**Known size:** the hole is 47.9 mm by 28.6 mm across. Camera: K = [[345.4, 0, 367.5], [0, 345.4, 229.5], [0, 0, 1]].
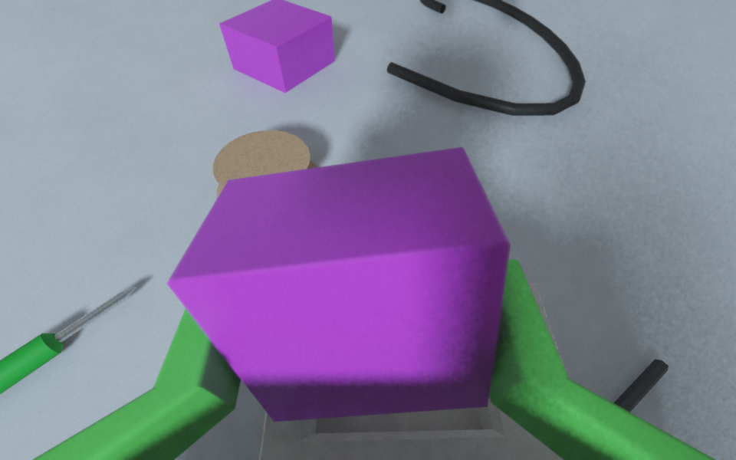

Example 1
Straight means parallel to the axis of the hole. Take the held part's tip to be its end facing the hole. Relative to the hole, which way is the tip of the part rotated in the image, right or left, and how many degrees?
Right, 9.0 degrees
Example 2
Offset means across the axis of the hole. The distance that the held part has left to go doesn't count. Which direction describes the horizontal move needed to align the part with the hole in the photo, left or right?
Right
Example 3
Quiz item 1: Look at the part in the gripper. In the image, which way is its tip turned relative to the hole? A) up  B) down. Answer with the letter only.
B
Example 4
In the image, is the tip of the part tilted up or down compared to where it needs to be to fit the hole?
down
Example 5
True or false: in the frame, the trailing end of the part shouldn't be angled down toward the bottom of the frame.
False
